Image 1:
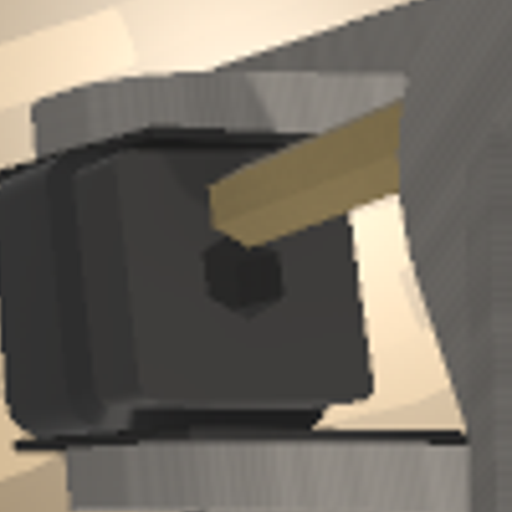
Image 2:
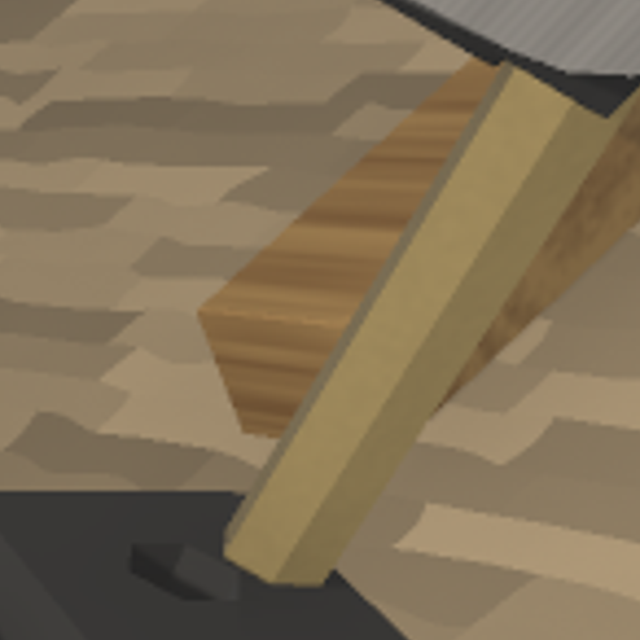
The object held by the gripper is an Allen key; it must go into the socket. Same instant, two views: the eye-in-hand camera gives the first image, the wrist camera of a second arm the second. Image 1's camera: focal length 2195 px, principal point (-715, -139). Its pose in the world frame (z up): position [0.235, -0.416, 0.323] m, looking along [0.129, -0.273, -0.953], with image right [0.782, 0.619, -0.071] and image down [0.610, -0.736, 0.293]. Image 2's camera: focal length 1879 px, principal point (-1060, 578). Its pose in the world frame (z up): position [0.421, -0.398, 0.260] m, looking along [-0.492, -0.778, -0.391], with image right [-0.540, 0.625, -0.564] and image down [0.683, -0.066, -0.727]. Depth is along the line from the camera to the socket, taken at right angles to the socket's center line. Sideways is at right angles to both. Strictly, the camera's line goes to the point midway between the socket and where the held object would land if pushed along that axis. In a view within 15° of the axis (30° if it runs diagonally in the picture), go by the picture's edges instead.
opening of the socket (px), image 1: (243, 274)
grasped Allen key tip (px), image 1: (241, 208)
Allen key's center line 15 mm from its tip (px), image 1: (354, 163)
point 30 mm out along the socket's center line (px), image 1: (477, 214)
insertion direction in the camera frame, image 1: [-0.04, 0.30, 0.95]
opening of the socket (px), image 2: (184, 571)
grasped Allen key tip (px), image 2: (269, 562)
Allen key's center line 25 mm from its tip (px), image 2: (515, 165)
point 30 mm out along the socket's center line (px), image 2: (419, 72)
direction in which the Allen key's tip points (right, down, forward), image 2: [-0.05, 0.79, 0.62]
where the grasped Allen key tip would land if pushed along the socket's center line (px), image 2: (264, 572)
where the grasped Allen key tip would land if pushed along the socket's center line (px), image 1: (237, 210)
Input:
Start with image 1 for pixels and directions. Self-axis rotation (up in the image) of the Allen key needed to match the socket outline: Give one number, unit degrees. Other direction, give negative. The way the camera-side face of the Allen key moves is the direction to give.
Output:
-1
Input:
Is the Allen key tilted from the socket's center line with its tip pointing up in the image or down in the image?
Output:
down
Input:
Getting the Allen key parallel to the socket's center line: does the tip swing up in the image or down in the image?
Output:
up
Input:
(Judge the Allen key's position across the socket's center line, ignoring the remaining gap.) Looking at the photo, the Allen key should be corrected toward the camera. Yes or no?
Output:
Yes
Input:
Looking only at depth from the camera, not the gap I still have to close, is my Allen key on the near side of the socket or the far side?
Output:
It's on the far side.
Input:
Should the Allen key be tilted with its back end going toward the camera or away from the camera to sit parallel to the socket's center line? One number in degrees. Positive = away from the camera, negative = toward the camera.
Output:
-3
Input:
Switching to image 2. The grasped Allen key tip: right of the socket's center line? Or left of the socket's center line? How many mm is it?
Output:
right, 3.6 mm
